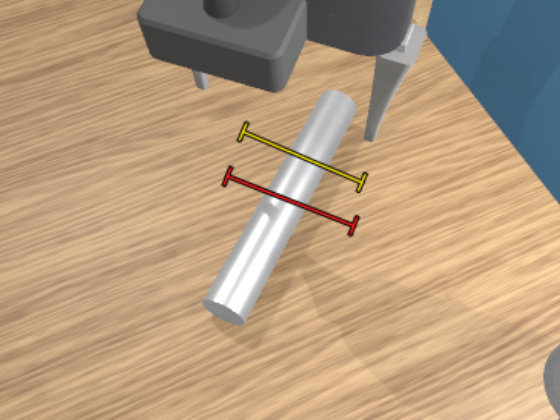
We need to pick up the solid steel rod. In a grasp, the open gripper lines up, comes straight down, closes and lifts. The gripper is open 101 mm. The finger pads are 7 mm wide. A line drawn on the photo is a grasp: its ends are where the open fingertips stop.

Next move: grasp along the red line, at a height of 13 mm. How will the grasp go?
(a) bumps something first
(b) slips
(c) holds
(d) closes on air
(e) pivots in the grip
c
